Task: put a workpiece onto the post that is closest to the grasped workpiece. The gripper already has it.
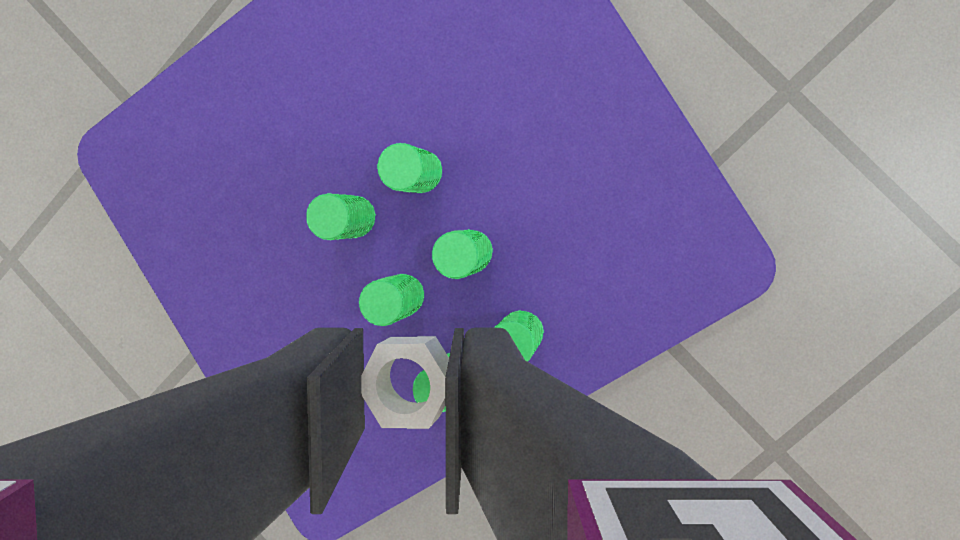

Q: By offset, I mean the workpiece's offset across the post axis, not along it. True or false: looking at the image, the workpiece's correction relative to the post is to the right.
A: True
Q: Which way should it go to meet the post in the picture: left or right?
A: Right
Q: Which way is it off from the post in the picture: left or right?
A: Left
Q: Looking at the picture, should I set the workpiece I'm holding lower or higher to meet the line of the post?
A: lower
